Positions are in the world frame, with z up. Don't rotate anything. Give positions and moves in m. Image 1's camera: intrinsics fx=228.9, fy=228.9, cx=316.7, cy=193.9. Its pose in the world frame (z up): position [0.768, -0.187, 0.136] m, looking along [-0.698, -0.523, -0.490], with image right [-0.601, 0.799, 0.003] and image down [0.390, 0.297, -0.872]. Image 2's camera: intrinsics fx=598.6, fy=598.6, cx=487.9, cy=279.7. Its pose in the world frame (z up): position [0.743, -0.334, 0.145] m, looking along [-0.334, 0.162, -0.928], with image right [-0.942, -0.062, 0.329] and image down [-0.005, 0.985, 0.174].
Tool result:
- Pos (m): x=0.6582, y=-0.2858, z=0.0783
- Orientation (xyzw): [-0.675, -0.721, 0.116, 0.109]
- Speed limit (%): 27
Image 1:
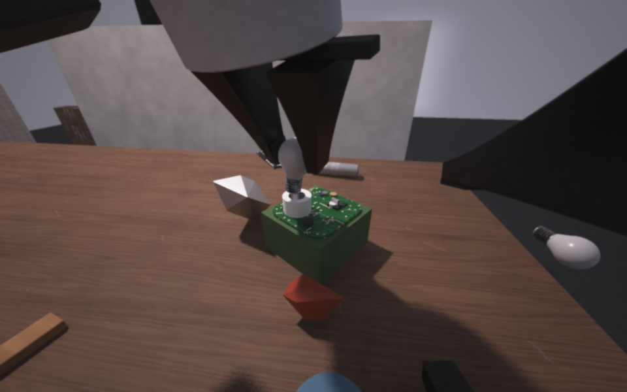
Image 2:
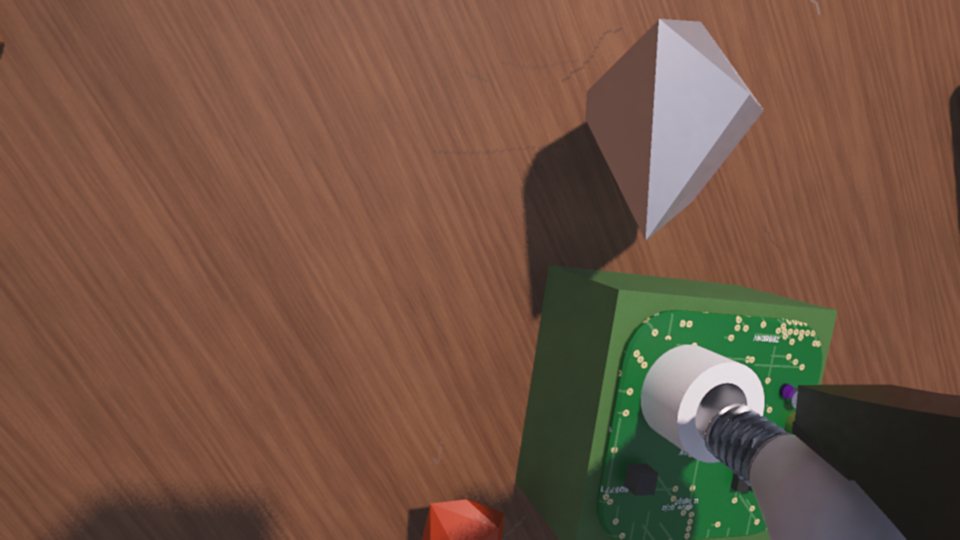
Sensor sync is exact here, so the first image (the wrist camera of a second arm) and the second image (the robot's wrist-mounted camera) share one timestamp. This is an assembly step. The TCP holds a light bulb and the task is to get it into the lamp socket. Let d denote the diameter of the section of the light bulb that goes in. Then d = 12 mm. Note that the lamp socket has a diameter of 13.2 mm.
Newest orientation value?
[-0.675, -0.721, 0.116, 0.109]

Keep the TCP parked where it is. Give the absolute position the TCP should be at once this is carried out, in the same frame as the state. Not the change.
x=0.6582, y=-0.2858, z=0.0783
